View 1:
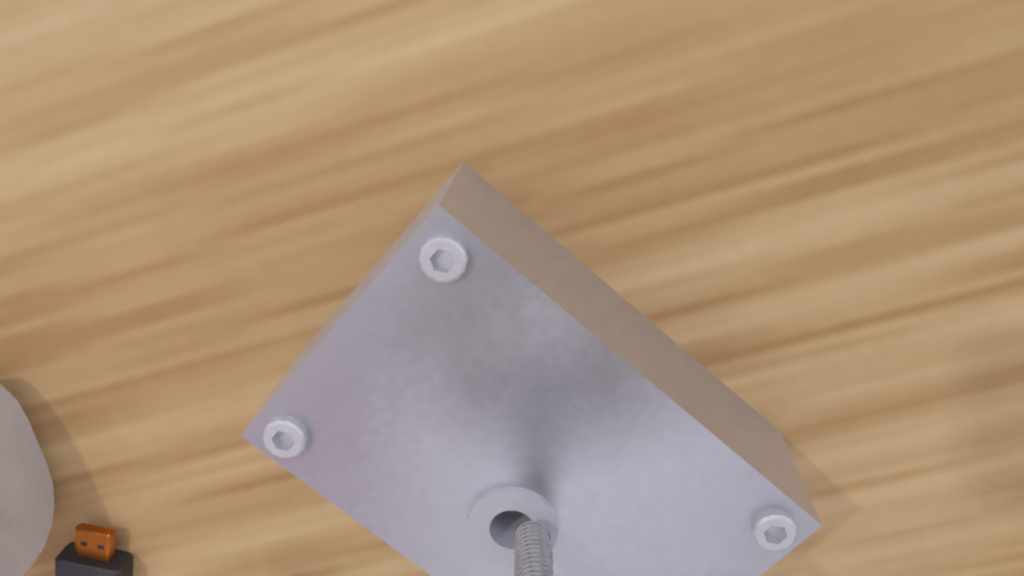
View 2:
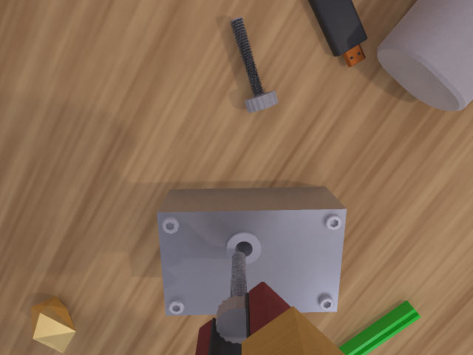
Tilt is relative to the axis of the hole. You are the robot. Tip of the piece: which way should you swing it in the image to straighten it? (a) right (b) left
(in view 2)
b
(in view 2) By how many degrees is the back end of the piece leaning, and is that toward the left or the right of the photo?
2°, toward the left.
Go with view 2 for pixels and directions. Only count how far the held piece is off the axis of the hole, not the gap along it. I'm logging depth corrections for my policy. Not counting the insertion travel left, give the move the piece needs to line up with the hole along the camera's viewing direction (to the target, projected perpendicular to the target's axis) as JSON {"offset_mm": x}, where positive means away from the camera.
{"offset_mm": -2.5}
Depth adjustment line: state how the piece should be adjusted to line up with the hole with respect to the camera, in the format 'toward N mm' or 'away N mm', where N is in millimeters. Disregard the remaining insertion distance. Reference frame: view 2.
toward 2.5 mm
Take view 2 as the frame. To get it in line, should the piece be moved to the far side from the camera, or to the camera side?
To the camera side, 2.5 mm.
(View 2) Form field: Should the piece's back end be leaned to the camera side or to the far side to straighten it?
The back end should be leaned 3° to the camera side.
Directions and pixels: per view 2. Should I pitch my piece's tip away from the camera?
Yes.
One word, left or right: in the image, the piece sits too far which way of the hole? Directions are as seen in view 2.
left
